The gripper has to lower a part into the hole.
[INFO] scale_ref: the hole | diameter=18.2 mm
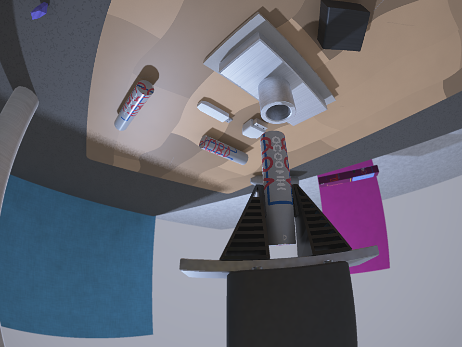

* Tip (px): [272, 137]
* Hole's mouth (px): [278, 113]
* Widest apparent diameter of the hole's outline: 25 px
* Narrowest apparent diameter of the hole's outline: 15 px
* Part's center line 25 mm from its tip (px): [276, 171]
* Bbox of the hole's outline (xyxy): [266, 105, 290, 120]
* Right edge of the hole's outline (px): [290, 112]
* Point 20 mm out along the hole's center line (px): [282, 136]
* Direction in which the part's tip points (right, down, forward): [0.00, -0.92, 0.39]
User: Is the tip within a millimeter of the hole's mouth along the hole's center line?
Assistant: No
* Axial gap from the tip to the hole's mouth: 19.6 mm
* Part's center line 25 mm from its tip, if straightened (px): [276, 171]
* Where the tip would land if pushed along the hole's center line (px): [269, 115]
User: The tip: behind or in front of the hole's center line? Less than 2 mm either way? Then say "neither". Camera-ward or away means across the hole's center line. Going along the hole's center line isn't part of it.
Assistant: neither
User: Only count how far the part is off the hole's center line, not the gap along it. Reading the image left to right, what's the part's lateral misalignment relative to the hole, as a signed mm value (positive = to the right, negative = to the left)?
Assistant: -6.9 mm
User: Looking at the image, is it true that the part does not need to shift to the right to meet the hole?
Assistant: No
